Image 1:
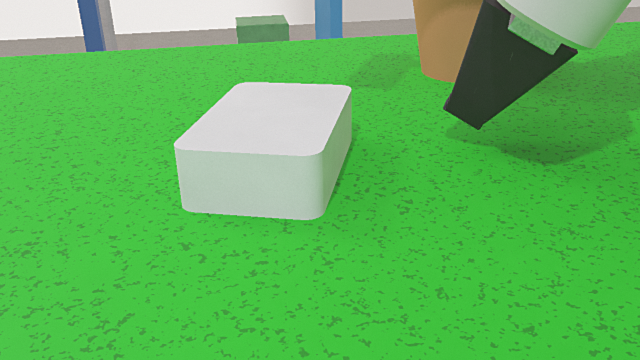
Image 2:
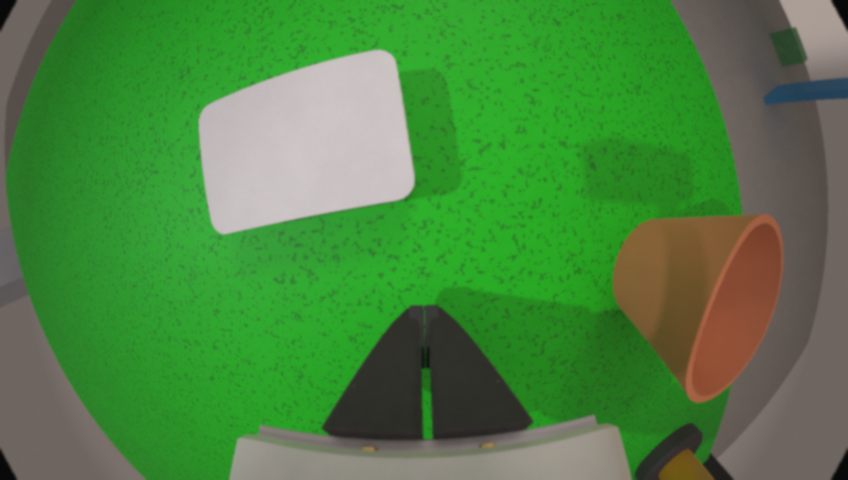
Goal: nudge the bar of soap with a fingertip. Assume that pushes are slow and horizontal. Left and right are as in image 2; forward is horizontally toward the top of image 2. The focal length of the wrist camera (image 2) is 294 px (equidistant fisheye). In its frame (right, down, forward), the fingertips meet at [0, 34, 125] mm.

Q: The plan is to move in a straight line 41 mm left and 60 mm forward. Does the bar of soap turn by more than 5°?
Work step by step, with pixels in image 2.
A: The push goes from [424, 318] to [323, 179].
In image 2, it goes mostly up.
The center of mass is at [301, 146].
The push's line passes through the center of mass.
Pushing up, through the center of mass, slides it with almost no turn.
Answer: No

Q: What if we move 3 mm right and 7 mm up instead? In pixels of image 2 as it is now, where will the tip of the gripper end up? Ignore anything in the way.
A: [432, 325]
